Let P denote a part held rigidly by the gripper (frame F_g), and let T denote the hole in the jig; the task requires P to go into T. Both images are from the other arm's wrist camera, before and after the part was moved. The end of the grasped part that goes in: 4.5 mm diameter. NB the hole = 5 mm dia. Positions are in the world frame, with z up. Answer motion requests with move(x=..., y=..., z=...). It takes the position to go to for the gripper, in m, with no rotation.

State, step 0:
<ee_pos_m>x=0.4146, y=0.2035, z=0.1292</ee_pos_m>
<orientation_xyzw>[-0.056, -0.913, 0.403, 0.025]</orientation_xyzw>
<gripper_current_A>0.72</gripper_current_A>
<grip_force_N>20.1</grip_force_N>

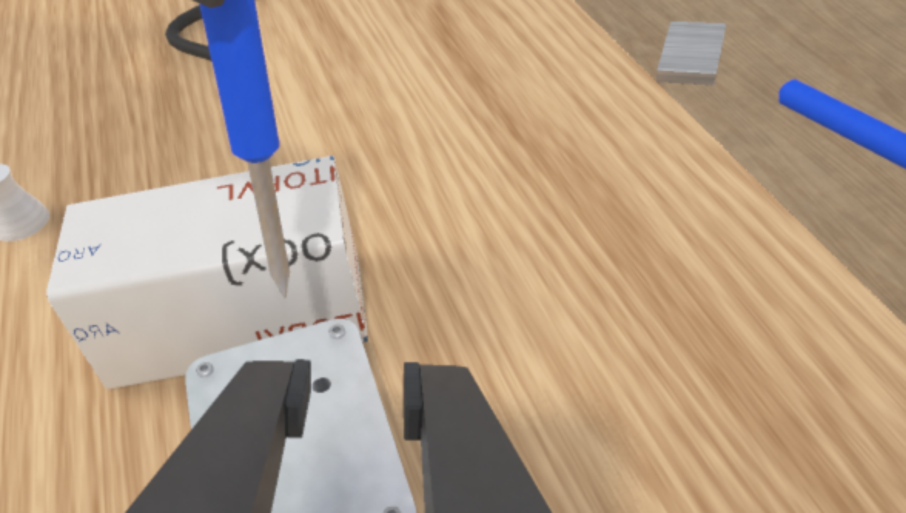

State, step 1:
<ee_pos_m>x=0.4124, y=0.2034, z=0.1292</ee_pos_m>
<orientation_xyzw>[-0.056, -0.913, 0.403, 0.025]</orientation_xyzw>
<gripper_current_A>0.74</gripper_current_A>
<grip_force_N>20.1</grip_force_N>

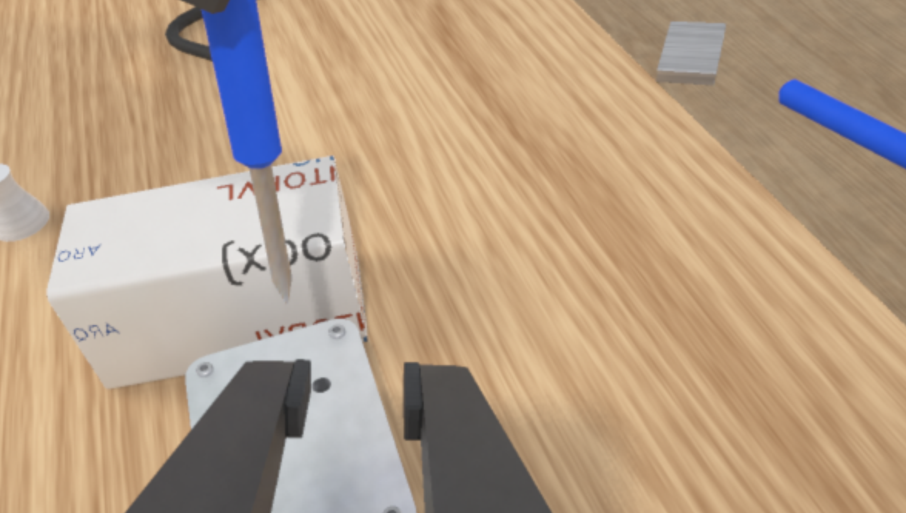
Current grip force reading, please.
20.1 N
